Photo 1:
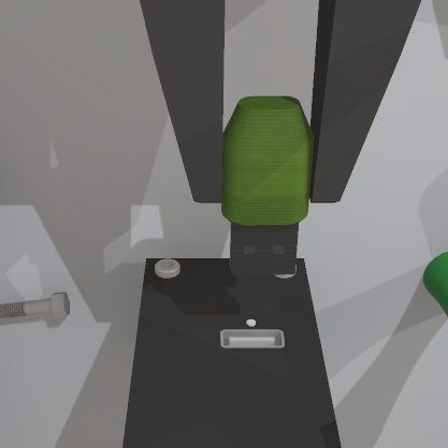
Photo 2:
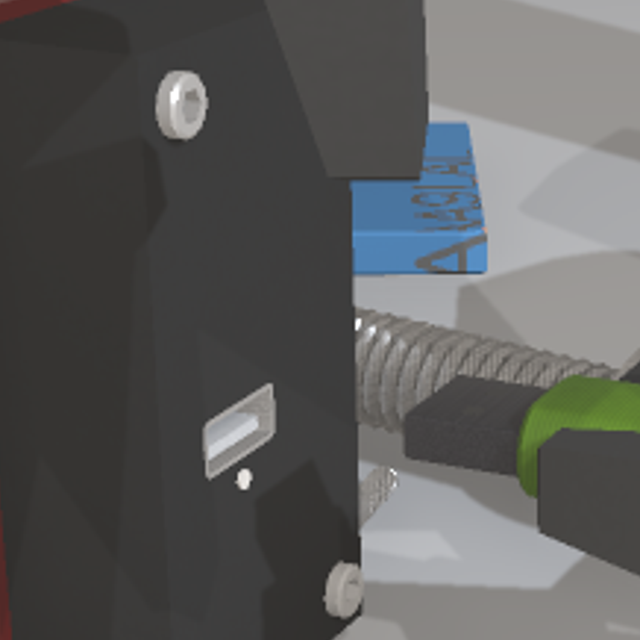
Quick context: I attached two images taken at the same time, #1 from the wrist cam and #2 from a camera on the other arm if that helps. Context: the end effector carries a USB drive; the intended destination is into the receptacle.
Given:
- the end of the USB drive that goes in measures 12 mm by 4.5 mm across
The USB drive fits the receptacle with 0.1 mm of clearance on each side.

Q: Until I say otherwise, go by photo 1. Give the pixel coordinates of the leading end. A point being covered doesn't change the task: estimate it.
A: [262, 268]
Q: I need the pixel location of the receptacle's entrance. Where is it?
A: [252, 338]
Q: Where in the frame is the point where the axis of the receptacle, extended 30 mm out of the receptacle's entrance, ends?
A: [258, 215]
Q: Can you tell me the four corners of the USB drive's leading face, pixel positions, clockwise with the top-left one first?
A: [229, 262], [292, 261], [295, 275], [230, 275]
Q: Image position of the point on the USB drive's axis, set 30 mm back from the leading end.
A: [268, 117]
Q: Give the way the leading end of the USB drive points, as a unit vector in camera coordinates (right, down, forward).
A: [0.01, 0.81, 0.58]
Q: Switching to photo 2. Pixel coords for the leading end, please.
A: [430, 415]
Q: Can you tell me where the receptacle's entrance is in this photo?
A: [239, 430]
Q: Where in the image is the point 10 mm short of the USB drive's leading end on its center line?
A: [527, 430]
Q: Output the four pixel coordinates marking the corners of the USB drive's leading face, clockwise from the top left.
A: [402, 413], [457, 372], [457, 416], [403, 459]
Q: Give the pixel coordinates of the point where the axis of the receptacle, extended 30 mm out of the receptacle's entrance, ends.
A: [516, 478]
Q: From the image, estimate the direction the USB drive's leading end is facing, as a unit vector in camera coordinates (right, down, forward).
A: [-0.93, -0.15, 0.33]
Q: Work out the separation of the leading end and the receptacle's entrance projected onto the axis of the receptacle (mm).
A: 21 mm
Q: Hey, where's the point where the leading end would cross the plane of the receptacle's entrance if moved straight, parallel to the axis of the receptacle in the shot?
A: [233, 382]
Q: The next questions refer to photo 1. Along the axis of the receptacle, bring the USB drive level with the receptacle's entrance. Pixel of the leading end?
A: [257, 355]
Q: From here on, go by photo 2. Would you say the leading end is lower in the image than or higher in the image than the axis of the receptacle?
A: higher
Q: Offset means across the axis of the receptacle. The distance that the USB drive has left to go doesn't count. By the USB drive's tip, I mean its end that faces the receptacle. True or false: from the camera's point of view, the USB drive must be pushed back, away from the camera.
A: True
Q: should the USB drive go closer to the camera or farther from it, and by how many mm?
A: farther from the camera, 3 mm
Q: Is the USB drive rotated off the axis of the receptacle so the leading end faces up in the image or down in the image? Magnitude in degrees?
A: 0°
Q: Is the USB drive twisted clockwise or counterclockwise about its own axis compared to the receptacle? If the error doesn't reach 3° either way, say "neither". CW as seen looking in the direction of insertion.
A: neither
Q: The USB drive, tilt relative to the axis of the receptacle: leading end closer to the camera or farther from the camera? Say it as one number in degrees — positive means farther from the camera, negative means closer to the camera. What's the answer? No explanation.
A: 0
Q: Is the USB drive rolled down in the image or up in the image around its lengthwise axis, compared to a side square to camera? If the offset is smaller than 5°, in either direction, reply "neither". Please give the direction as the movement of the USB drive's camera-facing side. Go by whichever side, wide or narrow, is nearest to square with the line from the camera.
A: down
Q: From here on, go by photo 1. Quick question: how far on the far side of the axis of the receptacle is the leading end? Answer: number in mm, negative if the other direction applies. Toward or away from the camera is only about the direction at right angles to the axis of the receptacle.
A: -5
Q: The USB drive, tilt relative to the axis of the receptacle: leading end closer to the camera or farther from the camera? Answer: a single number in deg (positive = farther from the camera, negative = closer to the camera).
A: 0
